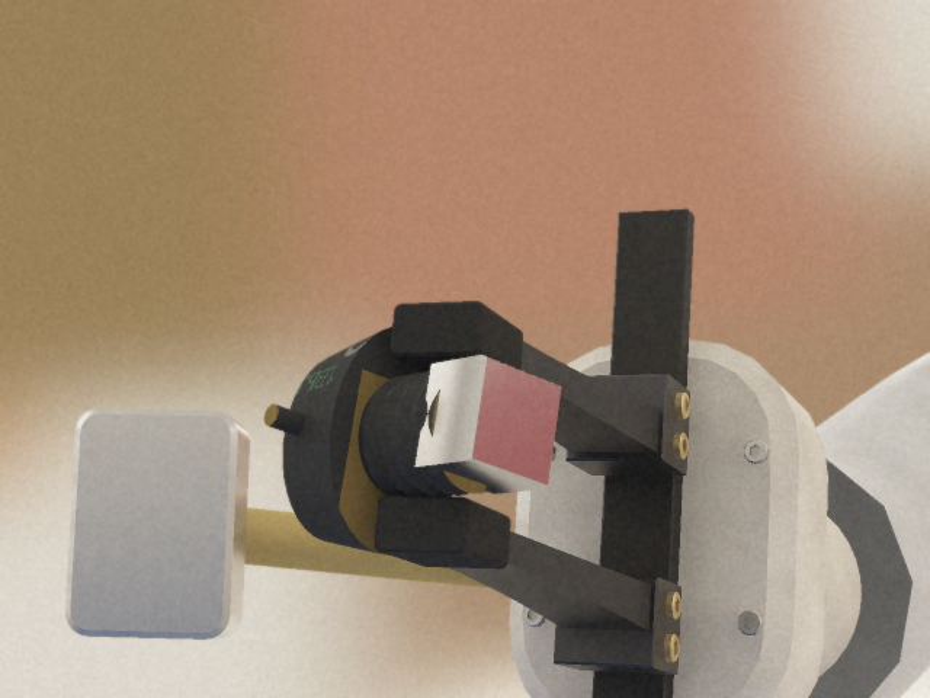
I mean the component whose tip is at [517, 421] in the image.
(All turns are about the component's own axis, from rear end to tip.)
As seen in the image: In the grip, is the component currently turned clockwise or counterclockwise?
Clockwise
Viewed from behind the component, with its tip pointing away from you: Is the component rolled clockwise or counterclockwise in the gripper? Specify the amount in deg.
Counterclockwise, 6°
